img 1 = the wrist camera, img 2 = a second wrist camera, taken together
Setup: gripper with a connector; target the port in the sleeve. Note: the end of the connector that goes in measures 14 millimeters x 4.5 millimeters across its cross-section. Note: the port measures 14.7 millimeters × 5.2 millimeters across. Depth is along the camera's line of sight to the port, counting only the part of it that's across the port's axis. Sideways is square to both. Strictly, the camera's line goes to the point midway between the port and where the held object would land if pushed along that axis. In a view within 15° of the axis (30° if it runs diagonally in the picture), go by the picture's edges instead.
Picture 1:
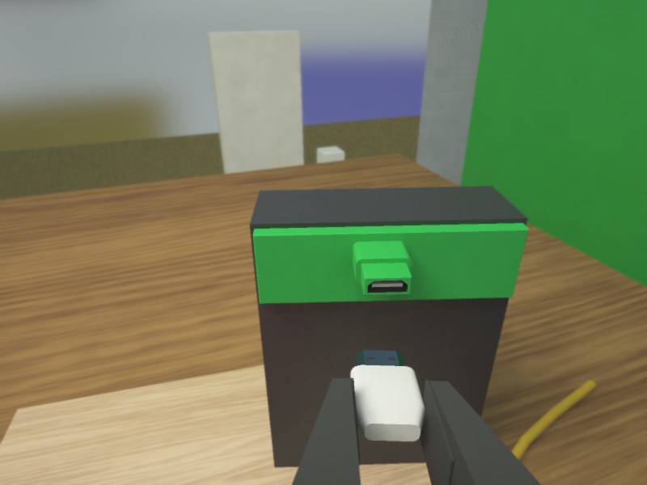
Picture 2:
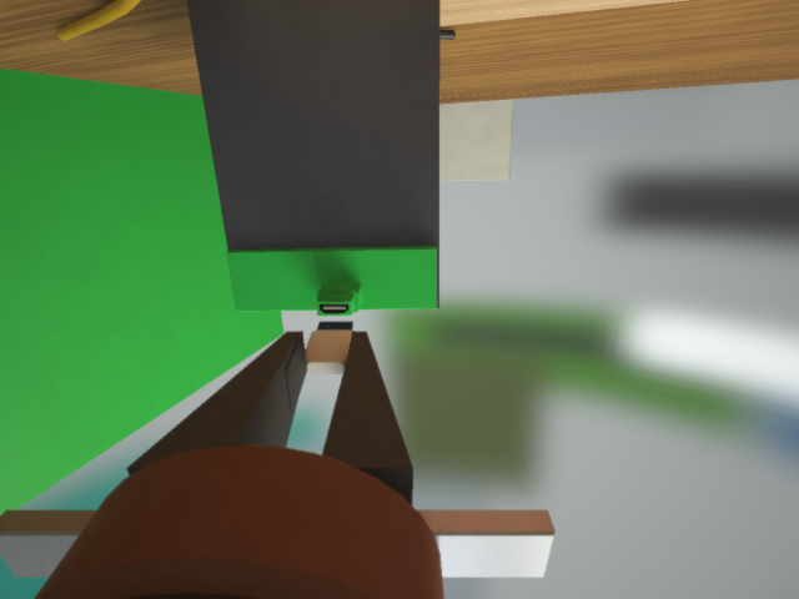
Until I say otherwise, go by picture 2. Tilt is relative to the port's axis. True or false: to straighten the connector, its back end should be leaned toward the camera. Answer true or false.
true

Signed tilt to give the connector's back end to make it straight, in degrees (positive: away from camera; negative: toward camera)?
-5°

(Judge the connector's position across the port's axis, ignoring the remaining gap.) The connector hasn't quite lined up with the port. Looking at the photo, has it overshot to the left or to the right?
It has overshot to the right.

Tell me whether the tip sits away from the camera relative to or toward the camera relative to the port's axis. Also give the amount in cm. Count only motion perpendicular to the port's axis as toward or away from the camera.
toward, 0.73 cm

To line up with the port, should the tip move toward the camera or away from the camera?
away

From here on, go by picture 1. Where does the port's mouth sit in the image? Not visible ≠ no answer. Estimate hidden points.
x=387, y=286

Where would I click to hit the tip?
x=378, y=356

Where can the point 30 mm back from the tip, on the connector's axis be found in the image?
x=392, y=431

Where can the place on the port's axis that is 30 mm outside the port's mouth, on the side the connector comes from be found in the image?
x=403, y=341

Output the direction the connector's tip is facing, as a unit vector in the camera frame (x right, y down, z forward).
[0.02, -0.35, 0.94]

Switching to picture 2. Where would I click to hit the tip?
x=336, y=325

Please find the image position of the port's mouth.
x=334, y=308

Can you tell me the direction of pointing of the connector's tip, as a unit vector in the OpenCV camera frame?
[0.00, -0.45, 0.89]

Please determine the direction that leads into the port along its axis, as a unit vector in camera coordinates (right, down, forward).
[0.05, -0.33, 0.94]

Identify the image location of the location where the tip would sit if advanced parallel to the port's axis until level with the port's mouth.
x=348, y=300

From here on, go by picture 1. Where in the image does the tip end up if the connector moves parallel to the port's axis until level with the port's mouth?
x=366, y=296
